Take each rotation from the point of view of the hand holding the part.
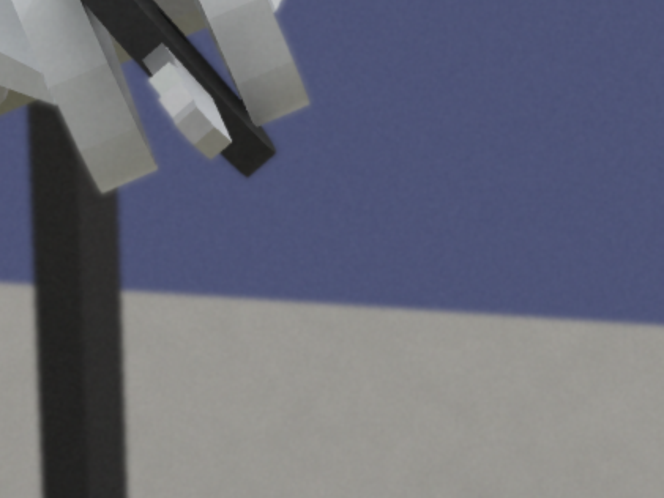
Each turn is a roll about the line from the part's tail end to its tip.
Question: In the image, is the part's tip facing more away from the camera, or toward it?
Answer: toward
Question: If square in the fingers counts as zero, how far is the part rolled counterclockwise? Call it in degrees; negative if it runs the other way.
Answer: -18
